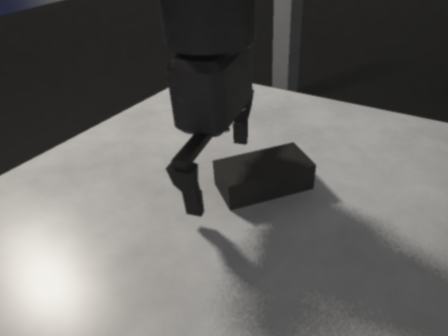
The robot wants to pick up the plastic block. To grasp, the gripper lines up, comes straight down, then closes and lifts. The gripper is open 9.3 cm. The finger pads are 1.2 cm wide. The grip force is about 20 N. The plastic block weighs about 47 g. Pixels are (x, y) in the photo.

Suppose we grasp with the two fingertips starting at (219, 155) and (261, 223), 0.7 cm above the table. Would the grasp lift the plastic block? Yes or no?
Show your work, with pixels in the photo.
Way in: clear.
The fingers overlap it by 1.5 cm from their tips.
Width at the pads: 3.6 cm
Once gripped, the pads press on it head-on.
Weight: about 47 g
Center of mass: (263, 174), 2.1 cm horizontally from the middle of where it's gripped
The pads can hold that.
Answer: Yes
